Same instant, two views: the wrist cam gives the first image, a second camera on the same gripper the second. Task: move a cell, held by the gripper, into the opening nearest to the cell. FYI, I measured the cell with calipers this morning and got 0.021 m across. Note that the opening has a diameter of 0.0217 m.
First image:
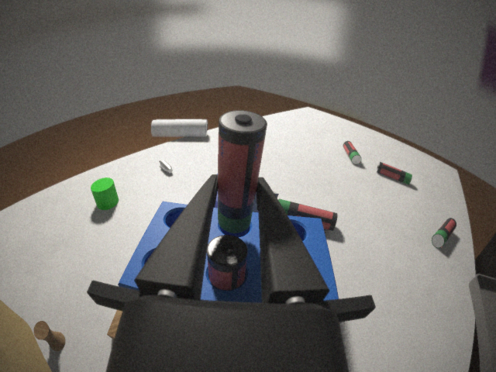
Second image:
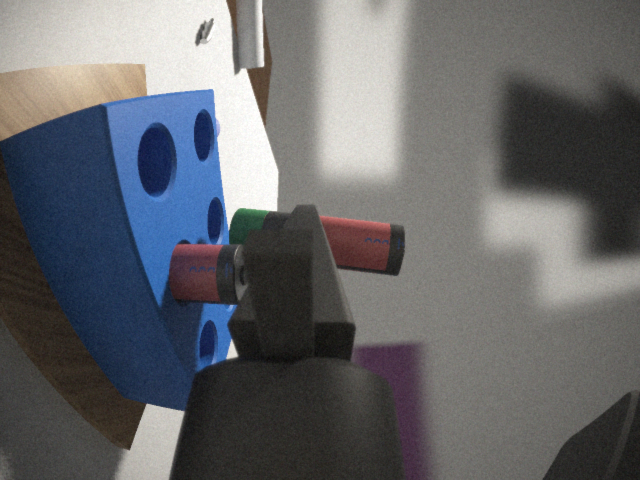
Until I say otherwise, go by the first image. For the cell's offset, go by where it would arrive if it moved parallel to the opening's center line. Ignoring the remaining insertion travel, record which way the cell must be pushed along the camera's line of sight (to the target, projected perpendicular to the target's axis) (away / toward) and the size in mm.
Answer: Away, 9 mm
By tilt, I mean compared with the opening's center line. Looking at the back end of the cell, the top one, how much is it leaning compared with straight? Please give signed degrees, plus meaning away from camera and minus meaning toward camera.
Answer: -10°
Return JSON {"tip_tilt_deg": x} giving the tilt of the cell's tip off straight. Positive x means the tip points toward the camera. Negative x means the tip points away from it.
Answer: {"tip_tilt_deg": -10}
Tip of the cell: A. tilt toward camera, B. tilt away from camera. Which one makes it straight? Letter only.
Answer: A
